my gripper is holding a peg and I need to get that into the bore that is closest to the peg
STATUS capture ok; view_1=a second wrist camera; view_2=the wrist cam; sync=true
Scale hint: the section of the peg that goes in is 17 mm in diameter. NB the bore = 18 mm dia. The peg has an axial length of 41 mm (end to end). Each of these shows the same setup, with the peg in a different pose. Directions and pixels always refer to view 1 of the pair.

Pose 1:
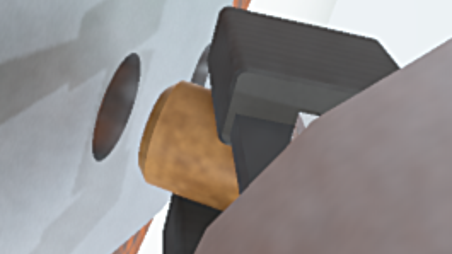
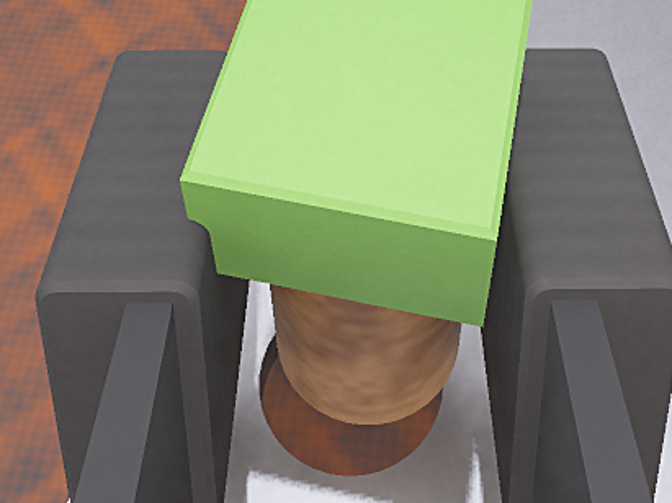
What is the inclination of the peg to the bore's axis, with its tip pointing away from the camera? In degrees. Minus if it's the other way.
0.0
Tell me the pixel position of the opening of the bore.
x=117, y=107
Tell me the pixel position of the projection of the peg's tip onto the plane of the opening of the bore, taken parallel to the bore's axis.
x=117, y=114
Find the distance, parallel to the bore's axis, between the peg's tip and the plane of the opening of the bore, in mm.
6.4 mm

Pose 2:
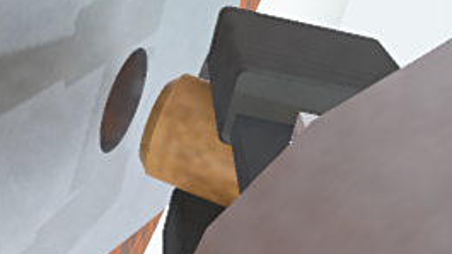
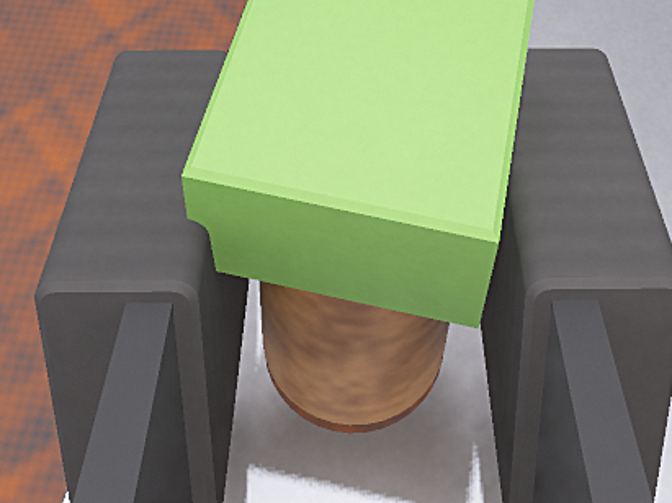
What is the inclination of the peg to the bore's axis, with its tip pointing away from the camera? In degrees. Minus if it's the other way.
-1.9
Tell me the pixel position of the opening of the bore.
x=124, y=100
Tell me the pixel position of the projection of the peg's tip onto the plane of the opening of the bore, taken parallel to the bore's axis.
x=117, y=106
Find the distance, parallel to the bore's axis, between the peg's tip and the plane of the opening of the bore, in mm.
6.8 mm
